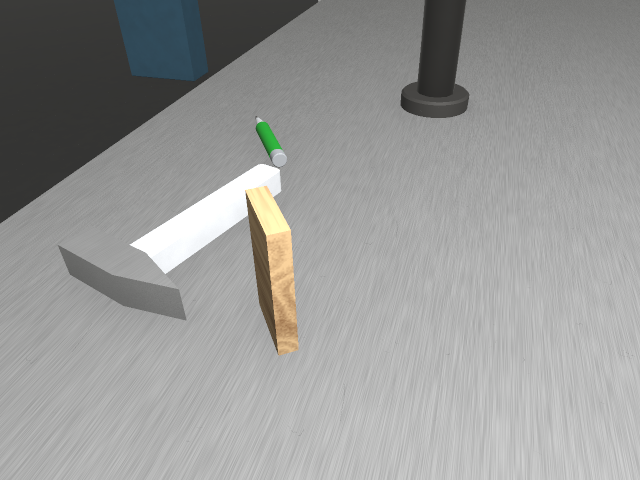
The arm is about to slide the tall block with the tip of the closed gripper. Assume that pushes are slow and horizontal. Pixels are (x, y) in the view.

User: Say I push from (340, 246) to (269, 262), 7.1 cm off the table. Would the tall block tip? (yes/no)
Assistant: yes
